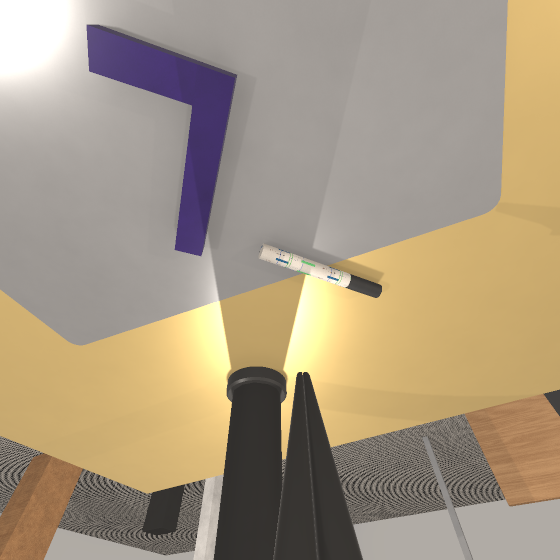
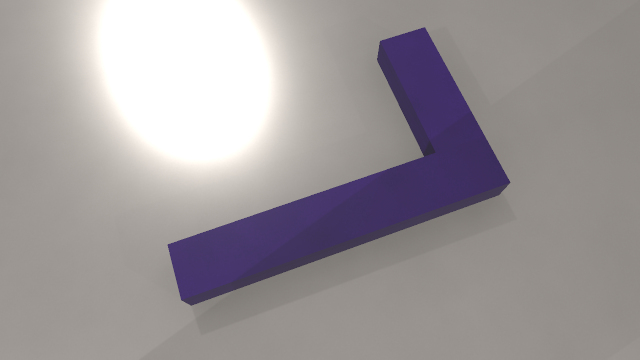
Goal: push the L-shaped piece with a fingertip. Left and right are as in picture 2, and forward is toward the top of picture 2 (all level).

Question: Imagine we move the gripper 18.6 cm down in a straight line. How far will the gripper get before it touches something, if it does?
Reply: All the way
